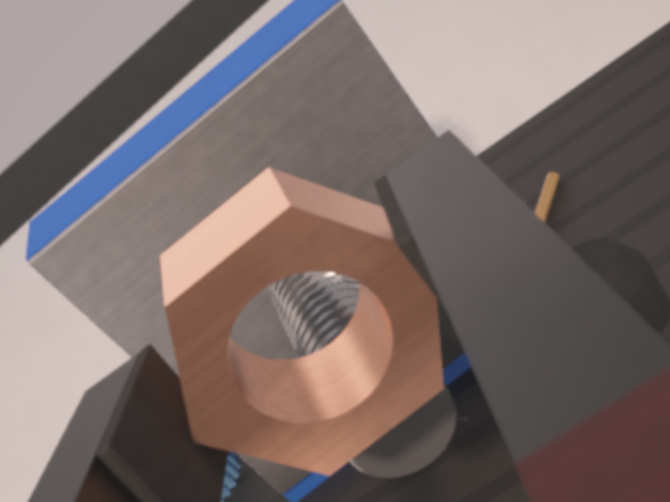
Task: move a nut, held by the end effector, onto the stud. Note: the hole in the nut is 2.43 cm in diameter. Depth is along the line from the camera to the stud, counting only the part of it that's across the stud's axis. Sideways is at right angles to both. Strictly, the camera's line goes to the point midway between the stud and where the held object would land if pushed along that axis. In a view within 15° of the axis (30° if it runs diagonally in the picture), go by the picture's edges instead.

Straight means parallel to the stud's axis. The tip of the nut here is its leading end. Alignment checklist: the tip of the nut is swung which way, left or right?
right

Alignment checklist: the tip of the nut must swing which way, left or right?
left

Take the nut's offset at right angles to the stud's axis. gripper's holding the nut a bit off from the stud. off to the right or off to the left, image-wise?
to the left

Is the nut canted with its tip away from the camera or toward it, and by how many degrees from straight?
Tip away from the camera, 4.5°

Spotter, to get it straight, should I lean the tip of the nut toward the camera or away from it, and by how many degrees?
Toward the camera, 4.5°

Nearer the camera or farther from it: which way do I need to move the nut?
Farther from it.
